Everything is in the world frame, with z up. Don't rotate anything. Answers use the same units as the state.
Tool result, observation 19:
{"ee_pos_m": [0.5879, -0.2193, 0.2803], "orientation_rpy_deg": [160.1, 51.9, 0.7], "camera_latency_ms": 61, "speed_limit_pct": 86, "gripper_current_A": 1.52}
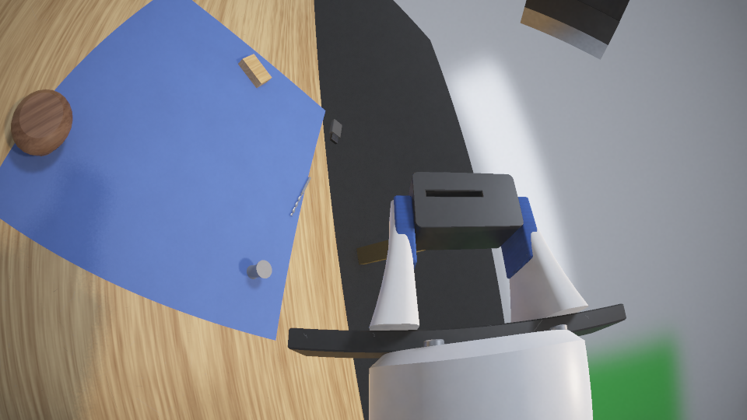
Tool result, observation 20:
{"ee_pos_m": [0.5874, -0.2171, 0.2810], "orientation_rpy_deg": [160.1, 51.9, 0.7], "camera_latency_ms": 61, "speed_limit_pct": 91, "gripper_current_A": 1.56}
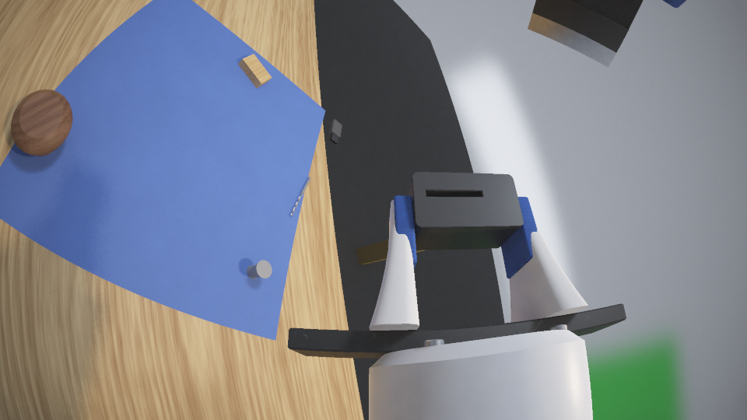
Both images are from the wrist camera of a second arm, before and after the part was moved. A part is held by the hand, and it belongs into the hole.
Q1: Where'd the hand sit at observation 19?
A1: [0.5879, -0.2193, 0.2803]
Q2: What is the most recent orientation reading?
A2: [160.1, 51.9, 0.7]
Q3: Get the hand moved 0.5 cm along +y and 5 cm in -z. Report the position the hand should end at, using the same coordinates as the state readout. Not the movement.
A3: [0.5874, -0.2121, 0.2310]
